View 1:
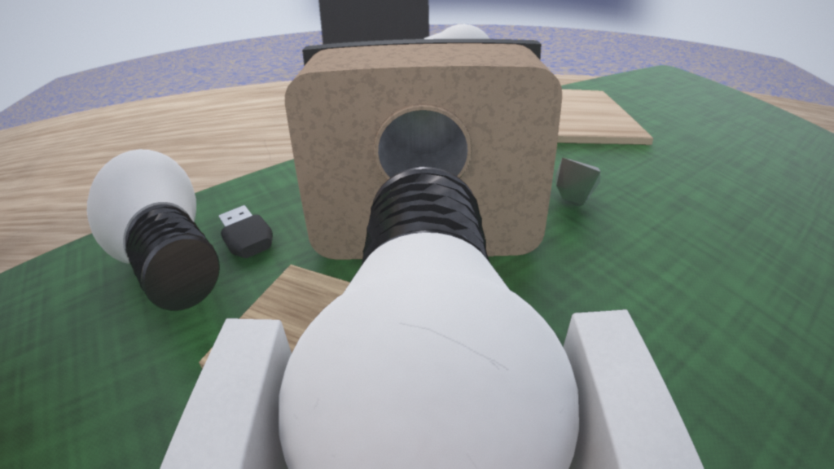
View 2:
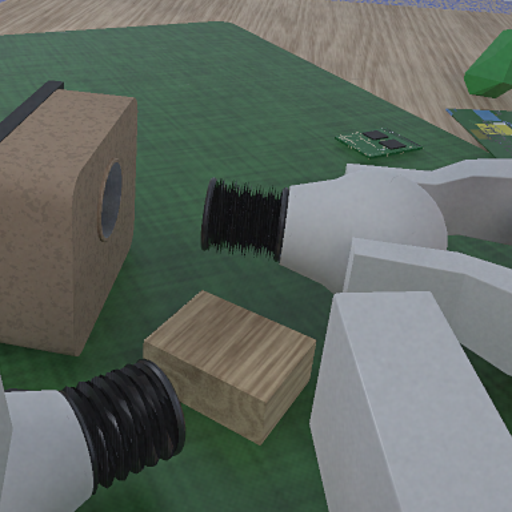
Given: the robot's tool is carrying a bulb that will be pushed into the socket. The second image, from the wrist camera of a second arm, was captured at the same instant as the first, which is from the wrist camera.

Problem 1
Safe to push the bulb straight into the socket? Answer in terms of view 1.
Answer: Yes. It's lined up and straight, so slide it straight in.

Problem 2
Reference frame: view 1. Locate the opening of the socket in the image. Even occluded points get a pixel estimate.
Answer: [422, 151]

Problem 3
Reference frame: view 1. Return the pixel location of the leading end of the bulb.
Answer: [424, 212]

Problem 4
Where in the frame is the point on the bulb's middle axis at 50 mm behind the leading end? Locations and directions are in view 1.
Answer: [428, 392]

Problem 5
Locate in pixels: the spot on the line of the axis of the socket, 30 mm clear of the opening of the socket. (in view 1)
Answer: [424, 205]

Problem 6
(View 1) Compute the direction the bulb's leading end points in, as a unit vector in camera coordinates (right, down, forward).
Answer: [0.00, -0.59, 0.81]

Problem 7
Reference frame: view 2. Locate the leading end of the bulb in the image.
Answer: [206, 213]

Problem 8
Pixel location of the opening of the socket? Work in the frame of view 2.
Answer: [112, 200]

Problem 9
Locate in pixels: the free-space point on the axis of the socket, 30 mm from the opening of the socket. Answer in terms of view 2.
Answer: [198, 212]

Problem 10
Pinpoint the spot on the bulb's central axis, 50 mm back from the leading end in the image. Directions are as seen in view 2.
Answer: [359, 235]

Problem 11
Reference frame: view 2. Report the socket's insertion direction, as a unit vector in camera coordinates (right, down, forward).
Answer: [-0.97, -0.13, 0.19]

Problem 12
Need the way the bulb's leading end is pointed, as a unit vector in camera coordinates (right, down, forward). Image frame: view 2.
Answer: [-0.97, -0.13, 0.19]

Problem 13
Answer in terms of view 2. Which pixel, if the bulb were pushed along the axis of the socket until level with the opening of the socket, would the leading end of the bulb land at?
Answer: [112, 200]

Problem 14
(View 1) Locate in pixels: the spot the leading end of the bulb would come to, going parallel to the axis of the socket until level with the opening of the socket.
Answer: [422, 152]

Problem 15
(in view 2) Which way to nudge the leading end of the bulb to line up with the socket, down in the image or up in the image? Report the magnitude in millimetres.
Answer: up, 0.1 mm
